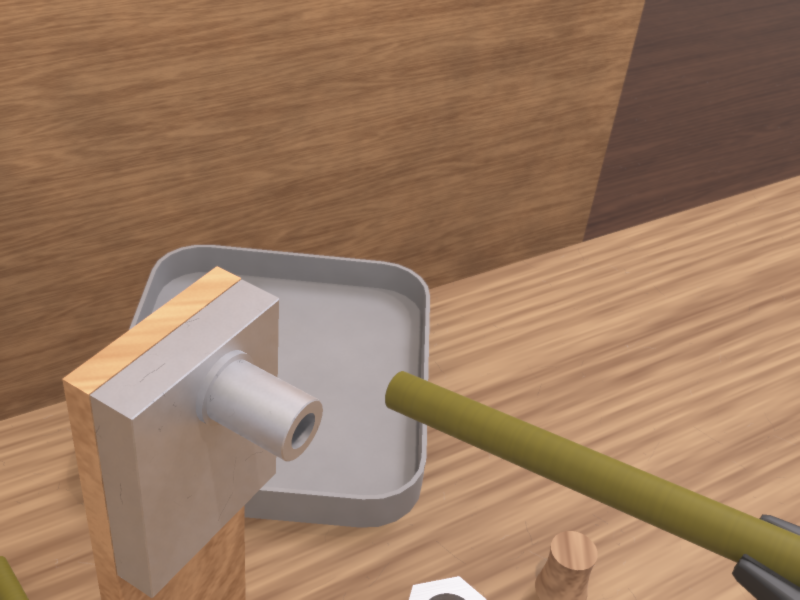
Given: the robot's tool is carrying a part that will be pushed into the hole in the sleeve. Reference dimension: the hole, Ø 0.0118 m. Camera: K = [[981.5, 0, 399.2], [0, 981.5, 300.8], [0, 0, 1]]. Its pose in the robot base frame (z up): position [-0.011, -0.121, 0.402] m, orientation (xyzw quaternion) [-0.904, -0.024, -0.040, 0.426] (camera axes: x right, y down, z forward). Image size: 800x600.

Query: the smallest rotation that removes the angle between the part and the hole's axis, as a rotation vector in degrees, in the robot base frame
[5, 8, 4]
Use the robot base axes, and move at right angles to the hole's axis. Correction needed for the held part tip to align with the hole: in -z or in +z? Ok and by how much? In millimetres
-z, 17.2 mm
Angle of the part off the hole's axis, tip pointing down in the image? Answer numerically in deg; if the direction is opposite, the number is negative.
+3
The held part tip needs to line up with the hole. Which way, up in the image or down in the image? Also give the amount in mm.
down, 23.1 mm
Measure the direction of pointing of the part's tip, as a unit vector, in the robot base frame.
[-0.80, 0.57, -0.16]
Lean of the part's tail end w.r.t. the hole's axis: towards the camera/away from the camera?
towards
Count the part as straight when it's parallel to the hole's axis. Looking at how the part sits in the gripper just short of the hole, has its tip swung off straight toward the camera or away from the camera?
Its tip has swung 10° away from the camera.
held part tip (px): x=396, y=389
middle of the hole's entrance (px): x=303, y=430
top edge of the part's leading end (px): x=405, y=371
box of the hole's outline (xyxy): [291, 412, 315, 448]
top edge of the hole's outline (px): x=312, y=413
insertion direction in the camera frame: [-0.84, -0.40, 0.36]
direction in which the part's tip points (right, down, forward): [-0.81, -0.30, 0.50]
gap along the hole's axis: 20.9 mm
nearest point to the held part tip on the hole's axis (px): x=362, y=463
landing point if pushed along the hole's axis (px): x=337, y=359
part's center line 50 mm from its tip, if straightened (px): x=553, y=469
